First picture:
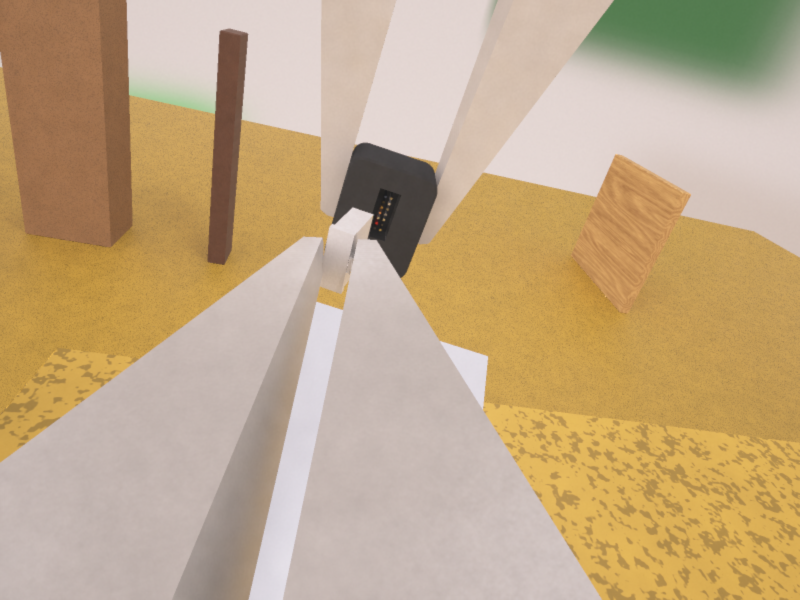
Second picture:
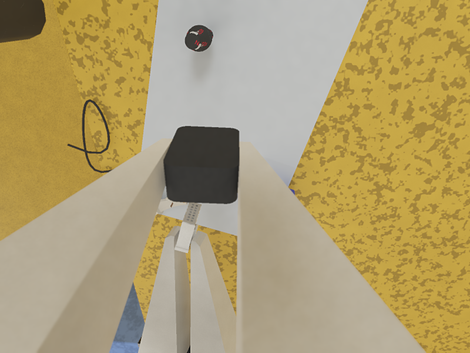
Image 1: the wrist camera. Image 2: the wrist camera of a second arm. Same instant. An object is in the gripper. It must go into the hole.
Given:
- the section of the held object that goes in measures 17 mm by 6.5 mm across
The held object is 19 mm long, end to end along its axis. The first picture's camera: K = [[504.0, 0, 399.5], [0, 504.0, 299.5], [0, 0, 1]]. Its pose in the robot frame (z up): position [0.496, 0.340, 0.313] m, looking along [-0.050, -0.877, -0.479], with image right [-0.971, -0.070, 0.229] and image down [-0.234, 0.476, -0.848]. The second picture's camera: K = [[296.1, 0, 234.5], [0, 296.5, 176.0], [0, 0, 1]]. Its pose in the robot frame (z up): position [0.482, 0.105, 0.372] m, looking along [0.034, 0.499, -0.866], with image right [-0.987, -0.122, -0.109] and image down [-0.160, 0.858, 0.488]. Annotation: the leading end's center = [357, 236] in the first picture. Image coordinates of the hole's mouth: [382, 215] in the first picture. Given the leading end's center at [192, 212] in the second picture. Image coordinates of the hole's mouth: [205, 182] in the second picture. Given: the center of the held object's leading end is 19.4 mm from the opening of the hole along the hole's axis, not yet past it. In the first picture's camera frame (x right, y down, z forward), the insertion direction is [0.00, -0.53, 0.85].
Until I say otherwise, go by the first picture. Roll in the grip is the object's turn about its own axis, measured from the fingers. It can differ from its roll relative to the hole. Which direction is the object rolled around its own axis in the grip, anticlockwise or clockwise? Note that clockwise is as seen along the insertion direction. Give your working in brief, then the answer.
Across its leading end, its midline runs from [347, 232] to [367, 239]
Square in the fingers, that would run from [347, 234] to [367, 237]
So it's rolled about 12° clockwise
So: clockwise
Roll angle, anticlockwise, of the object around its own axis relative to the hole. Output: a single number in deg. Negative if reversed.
4
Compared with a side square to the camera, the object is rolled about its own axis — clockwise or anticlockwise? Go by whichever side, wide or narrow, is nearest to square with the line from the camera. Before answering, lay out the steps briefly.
Across its leading end, its midline runs from [347, 232] to [367, 239]
Square to the camera, that would run from [349, 229] to [365, 243]
So it's rolled about 25° anticlockwise
So: anticlockwise
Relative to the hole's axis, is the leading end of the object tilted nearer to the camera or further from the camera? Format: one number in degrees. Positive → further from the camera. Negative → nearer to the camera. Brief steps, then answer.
Leading end at [357, 236]
10 mm back along its center line: [346, 248]
If it were straight, that would be at [354, 251]
The difference has a component of 0.9 px nearer to the camera
At about 3.13 px/mm, that's 0.9 / 3.13 = 0.3 mm
Its rear end leans asin(0.3 / 10) = 2° that way, so its leading end points further from the camera
So: 2
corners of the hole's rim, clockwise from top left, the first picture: [380, 188], [401, 194], [384, 241], [364, 235]
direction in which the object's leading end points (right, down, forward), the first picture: [0.24, -0.46, 0.85]
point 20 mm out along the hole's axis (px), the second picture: [206, 215]
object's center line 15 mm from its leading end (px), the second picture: [186, 233]
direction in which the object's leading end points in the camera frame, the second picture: [0.28, -0.80, -0.53]
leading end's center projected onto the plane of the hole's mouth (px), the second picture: [190, 180]
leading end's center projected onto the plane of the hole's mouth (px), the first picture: [361, 211]
